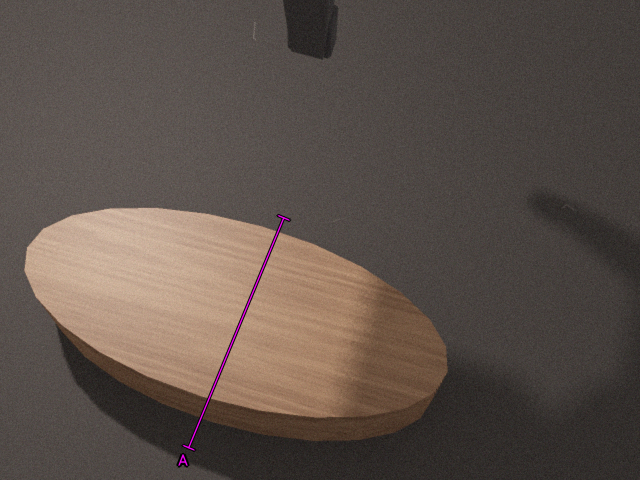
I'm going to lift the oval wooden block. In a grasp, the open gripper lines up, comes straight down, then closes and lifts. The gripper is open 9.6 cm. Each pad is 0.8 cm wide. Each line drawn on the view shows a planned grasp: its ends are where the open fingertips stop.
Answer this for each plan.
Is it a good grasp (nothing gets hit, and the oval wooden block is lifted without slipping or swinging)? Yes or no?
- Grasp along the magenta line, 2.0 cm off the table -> Yes
